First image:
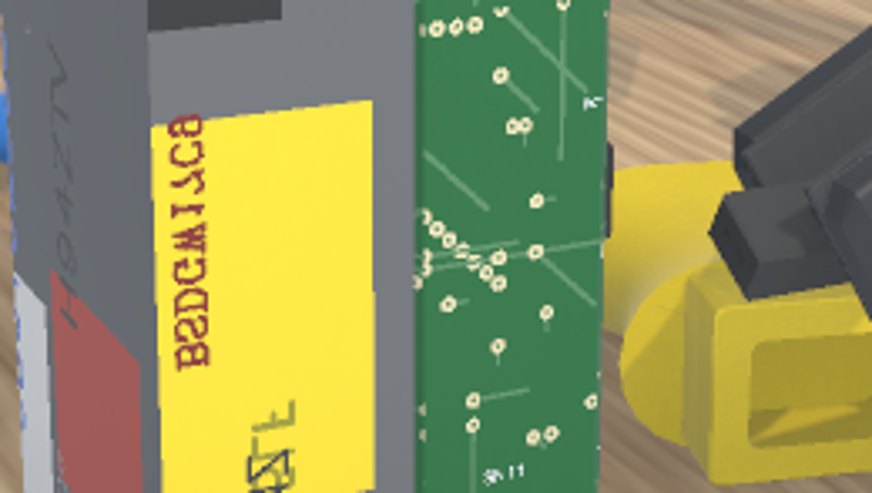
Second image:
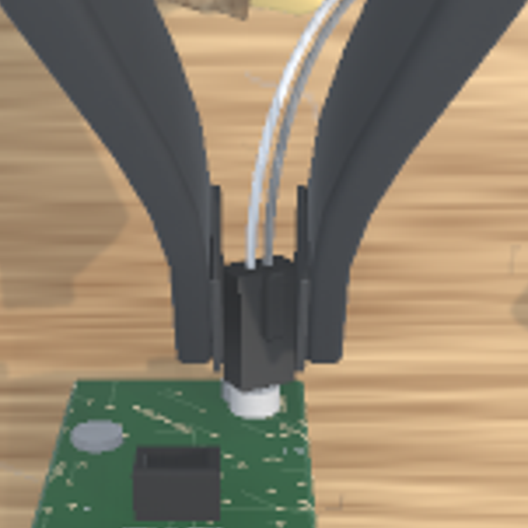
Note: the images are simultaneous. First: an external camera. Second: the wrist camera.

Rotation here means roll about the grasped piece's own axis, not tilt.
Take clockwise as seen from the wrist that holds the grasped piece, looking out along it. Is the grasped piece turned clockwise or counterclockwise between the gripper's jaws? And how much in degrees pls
30° counterclockwise
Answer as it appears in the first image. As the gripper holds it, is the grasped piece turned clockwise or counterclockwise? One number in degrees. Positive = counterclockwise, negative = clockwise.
-30
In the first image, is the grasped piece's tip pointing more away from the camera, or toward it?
Toward
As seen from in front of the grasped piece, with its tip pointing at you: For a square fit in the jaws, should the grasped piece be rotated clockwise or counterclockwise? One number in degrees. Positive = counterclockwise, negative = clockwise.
+30
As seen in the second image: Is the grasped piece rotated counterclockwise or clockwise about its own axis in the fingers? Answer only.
Counterclockwise
